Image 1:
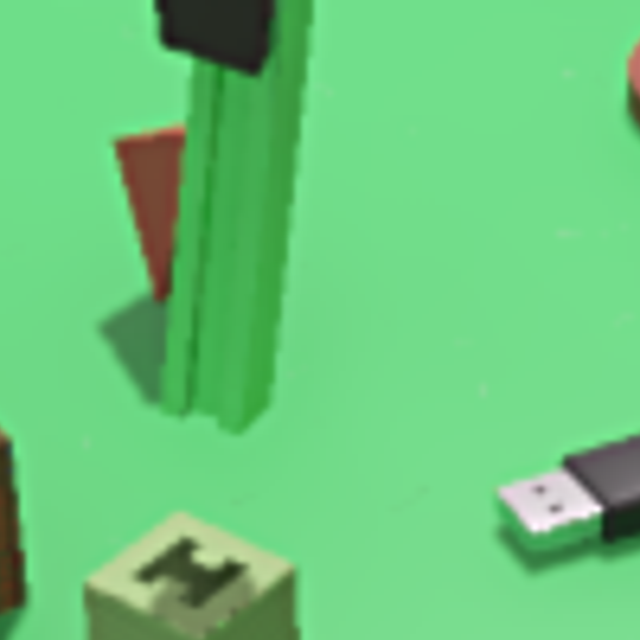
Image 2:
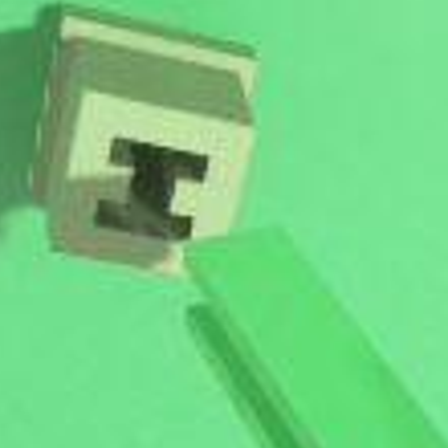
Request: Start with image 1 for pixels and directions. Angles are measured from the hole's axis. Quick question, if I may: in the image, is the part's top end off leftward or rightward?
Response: It is off 8.3° rightward.
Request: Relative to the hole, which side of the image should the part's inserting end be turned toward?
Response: Right
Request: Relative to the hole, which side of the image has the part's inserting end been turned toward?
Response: Left
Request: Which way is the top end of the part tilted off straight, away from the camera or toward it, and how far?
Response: Away from the camera, 10.2 degrees
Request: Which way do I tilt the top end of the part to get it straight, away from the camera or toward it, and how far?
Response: Toward the camera, 10.2 degrees
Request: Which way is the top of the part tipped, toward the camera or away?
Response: away
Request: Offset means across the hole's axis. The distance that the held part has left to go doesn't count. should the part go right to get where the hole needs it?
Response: no
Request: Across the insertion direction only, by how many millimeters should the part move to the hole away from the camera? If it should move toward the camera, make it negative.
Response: -6.3 mm
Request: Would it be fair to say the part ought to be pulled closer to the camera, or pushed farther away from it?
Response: pulled
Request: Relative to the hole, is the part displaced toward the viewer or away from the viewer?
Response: Away from the viewer
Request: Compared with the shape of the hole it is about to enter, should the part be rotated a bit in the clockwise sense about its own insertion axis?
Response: Yes
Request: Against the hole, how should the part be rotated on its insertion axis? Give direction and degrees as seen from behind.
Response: Clockwise 16.3°
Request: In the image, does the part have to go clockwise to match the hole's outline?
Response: Yes.
